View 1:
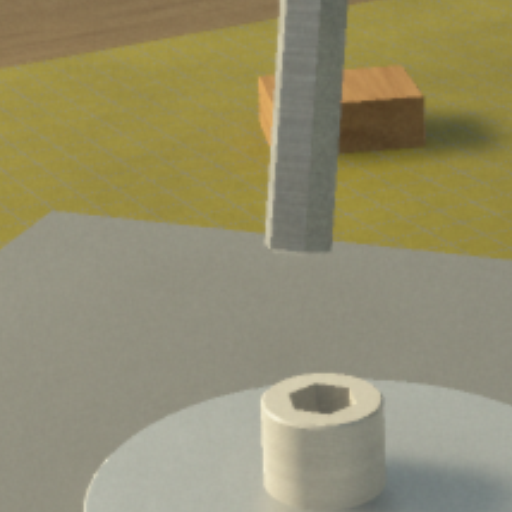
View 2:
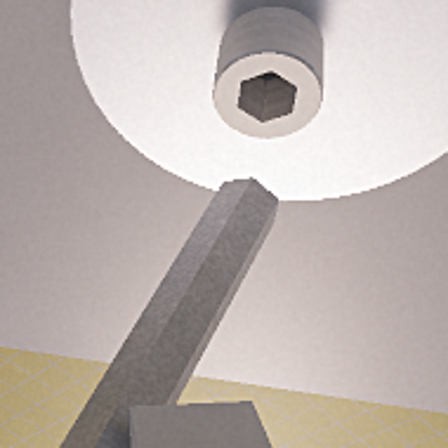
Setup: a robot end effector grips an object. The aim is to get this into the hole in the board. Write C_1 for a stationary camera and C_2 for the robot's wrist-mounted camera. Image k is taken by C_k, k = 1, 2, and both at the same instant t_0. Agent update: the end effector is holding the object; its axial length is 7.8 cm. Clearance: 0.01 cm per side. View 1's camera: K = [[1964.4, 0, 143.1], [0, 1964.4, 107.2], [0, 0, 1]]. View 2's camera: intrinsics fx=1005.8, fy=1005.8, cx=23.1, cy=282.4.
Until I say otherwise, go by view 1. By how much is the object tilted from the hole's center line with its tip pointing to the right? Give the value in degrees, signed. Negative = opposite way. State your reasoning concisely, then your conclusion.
Tip at (297, 252)
30 mm back along its center line: (312, 31)
If it were straight, that would be at (289, 39)
The difference has a component of 23.0 px to the right
At about 7.55 px/mm, that's 23.0 / 7.55 = 3.0 mm
Its rear end leans asin(3.0 / 30) = 6° that way, so its tip points to the left
Final answer: -6
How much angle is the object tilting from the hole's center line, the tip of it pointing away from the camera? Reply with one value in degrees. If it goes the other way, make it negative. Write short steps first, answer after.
If it were straight, the object would be seen about 68° from end-on
It's seen about 83° from end-on
Its rear end leans 83 - 68 = 15° further from the camera, so its tip points nearer to the camera
Final answer: -15
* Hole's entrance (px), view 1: (322, 398)
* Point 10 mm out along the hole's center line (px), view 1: (319, 331)
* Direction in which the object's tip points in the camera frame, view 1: [-0.06, 1.00, 0.05]
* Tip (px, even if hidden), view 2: (250, 199)
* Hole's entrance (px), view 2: (266, 97)
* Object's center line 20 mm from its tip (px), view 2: (198, 289)
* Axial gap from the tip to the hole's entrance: 21.0 mm
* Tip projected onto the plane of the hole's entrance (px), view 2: (258, 113)
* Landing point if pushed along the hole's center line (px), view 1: (302, 392)
